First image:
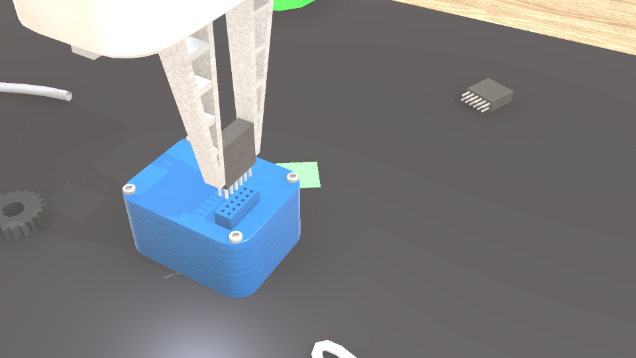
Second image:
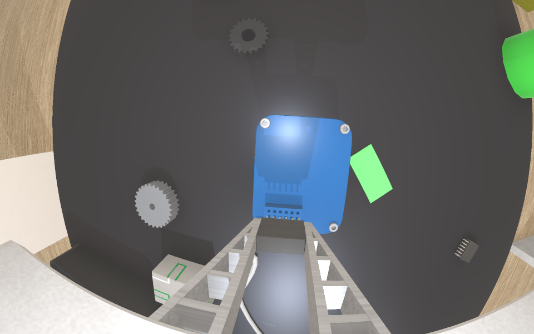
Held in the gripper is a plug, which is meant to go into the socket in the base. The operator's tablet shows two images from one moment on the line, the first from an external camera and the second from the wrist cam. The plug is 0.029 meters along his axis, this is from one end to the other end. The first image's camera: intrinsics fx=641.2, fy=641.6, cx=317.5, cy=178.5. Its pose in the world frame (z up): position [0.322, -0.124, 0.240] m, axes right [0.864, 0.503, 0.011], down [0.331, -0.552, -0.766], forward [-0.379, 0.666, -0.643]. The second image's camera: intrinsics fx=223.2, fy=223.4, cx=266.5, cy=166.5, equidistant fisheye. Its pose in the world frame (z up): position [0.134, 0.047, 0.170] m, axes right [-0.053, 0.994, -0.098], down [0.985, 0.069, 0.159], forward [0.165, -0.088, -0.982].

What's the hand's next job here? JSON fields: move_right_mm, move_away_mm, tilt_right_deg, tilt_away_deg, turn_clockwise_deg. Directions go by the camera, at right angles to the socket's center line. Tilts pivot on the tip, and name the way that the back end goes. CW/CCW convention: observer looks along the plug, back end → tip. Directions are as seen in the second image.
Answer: {"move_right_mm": 0.0, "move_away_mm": 0.1, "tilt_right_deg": 0, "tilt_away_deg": 0, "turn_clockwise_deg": 0}
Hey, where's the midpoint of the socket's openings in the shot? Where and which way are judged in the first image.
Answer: (237,200)
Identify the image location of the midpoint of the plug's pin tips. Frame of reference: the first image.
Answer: (235,185)
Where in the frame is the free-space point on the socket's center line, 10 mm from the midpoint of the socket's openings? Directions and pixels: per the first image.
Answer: (235,184)
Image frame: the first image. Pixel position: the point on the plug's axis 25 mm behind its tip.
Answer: (231,140)
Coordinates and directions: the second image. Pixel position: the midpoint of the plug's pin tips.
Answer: (282,220)
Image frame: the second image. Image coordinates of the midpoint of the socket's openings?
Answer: (283,214)
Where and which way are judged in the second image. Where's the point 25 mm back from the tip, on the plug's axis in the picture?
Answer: (280,241)
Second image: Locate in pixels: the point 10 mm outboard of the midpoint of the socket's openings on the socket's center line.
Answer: (282,221)
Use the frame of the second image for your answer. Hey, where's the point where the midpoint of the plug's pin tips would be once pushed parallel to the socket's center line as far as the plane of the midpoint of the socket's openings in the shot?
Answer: (283,214)
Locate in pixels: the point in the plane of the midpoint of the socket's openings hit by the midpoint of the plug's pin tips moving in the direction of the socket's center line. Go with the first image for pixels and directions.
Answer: (236,200)
